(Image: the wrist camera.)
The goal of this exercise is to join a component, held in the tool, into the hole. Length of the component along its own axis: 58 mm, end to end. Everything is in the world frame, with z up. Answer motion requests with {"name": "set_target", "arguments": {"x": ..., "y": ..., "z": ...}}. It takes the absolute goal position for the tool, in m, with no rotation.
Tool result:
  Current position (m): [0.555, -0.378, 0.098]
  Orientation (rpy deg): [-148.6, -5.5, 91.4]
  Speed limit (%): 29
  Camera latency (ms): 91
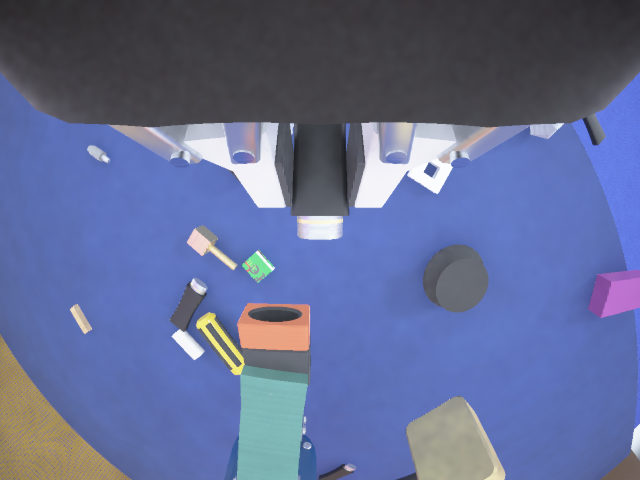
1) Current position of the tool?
[0.555, -0.378, 0.098]

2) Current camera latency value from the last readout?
91 ms

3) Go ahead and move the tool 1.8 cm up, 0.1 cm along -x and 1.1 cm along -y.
{"name": "set_target", "arguments": {"x": 0.554, "y": -0.389, "z": 0.116}}
